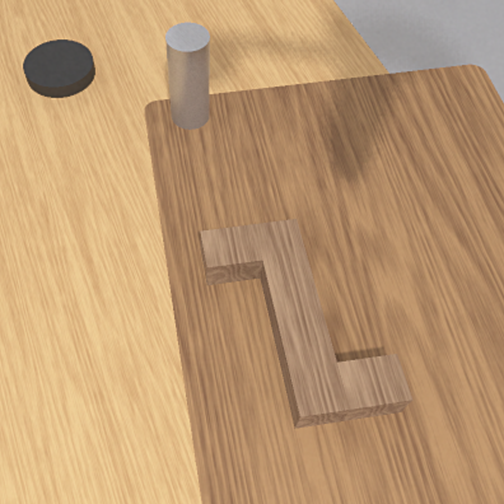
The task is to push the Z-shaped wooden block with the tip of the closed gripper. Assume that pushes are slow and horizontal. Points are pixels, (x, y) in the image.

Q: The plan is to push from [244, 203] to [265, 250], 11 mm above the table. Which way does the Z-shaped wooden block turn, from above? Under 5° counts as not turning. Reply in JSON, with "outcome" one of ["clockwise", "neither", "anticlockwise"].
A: {"outcome": "neither"}
